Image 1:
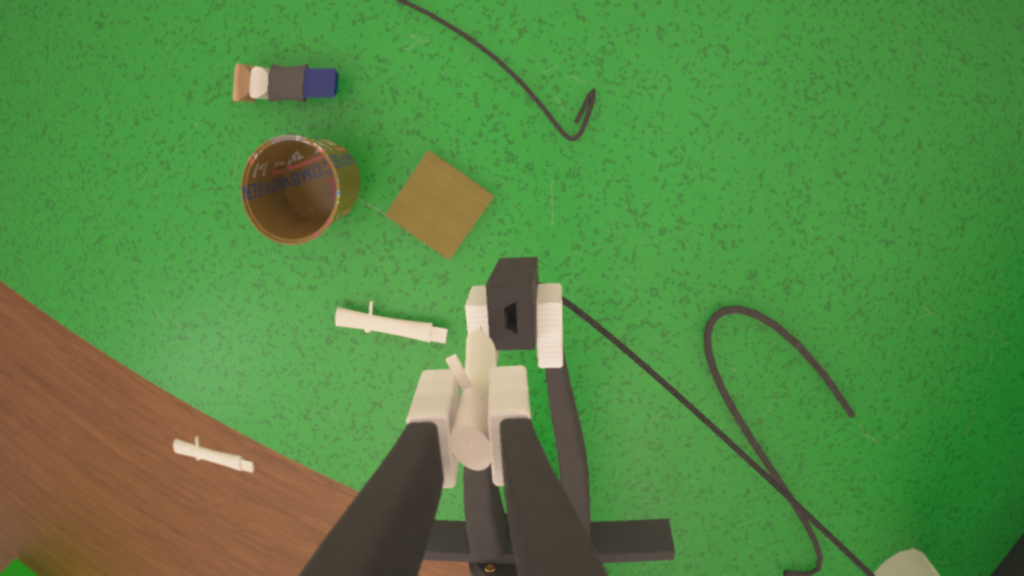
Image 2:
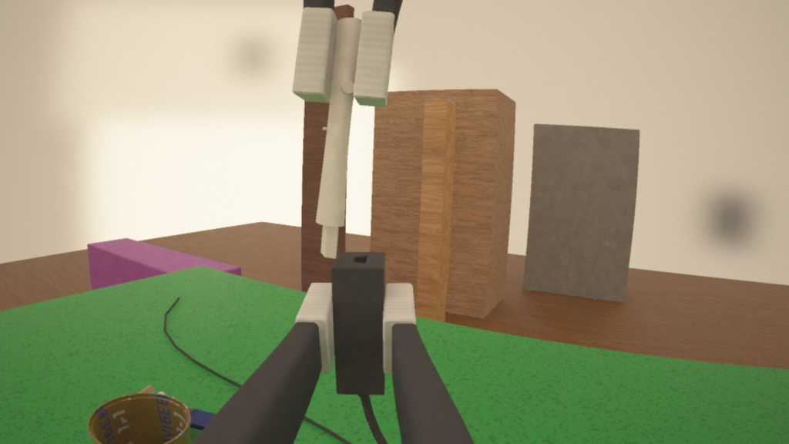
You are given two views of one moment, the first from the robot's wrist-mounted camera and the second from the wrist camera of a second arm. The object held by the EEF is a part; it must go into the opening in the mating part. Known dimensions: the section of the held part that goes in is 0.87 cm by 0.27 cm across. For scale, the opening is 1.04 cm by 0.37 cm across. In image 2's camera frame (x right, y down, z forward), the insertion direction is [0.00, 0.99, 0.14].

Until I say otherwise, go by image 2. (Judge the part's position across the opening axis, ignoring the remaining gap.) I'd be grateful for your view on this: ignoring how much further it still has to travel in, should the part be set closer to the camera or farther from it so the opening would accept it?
farther
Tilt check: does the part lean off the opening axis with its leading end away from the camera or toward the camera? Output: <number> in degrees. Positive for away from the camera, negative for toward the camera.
0.8
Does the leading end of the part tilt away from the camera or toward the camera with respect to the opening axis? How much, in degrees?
0.8 deg away
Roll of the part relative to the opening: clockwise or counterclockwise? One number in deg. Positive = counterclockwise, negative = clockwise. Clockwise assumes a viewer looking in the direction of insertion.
21.3
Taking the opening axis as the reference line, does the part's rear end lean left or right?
Right
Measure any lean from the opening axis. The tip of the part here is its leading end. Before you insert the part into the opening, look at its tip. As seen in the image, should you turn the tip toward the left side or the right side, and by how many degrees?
The right side, 5.8 degrees
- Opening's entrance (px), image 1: (510, 318)
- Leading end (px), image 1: (482, 337)
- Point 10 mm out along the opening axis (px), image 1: (507, 329)
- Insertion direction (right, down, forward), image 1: [0.09, -0.26, 0.96]
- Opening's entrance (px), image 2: (360, 259)
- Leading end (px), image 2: (327, 255)
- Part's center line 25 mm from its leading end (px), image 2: (334, 166)
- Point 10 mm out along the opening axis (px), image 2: (359, 225)
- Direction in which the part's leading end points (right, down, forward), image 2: [-0.10, 0.99, 0.14]
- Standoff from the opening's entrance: 2.3 mm
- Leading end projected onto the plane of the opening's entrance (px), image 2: (327, 262)
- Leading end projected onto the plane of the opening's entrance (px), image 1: (483, 334)
